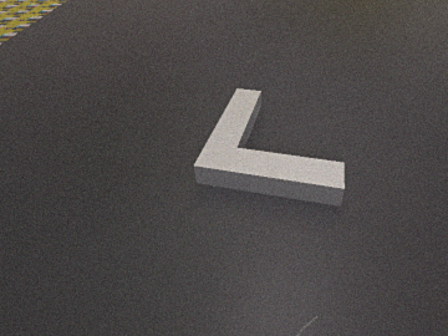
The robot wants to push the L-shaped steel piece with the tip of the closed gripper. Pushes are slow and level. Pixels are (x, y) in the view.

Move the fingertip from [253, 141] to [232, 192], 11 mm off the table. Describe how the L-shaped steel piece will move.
It slides along with almost no turn.
